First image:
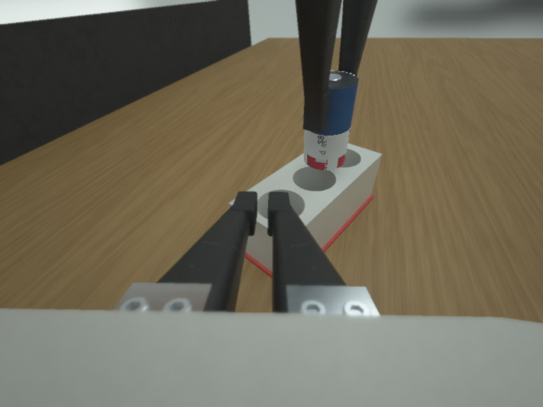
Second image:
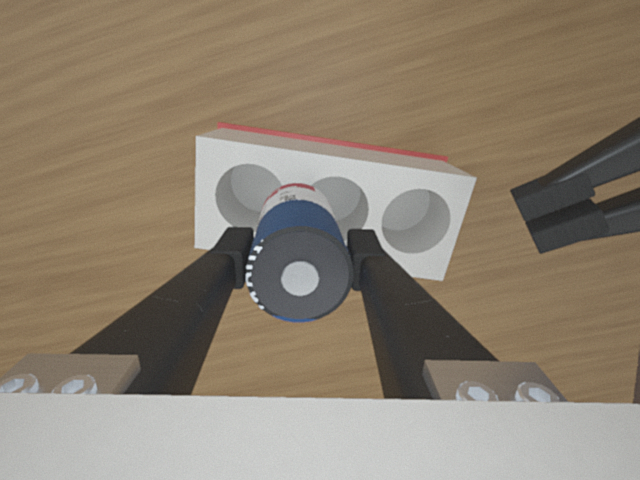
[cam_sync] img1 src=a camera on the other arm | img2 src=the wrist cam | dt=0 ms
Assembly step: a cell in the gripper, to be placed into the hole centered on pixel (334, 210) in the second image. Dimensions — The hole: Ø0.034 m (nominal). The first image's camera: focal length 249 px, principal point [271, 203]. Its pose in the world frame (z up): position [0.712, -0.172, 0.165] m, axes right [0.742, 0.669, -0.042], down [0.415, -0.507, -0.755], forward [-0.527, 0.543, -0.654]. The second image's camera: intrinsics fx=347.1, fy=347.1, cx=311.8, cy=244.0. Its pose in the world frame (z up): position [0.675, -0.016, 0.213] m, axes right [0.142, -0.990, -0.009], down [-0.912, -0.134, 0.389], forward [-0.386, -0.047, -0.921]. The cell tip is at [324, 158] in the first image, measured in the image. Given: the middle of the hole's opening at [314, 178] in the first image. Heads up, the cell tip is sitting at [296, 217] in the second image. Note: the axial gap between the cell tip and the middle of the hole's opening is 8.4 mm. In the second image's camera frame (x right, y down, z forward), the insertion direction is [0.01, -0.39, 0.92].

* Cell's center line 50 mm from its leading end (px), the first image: [330, 96]
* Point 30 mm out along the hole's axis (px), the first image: [317, 143]
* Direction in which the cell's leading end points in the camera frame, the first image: [0.06, 0.71, 0.70]
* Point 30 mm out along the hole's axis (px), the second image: [337, 232]
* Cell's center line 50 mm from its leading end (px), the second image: [299, 262]
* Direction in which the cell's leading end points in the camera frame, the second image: [-0.06, -0.37, 0.93]
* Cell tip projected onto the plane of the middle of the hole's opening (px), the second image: [297, 212]
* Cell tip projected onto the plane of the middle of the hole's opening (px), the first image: [323, 167]

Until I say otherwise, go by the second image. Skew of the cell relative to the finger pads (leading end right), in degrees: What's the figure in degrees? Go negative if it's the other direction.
-4

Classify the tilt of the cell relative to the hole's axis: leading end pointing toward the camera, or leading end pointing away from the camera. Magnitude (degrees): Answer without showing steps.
Away, 1 degree

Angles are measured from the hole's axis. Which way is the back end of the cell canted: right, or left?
It's canted right.

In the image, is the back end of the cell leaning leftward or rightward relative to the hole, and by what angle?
Rightward, 4°

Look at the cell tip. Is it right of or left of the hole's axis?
Left

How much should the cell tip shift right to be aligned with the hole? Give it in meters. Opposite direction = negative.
+0.018
